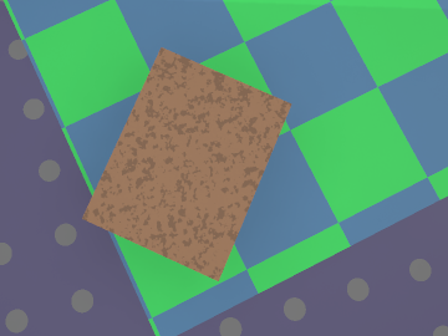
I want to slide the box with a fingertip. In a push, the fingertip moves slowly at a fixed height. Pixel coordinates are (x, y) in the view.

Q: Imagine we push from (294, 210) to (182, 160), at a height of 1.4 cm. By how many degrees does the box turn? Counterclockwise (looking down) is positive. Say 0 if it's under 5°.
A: 0
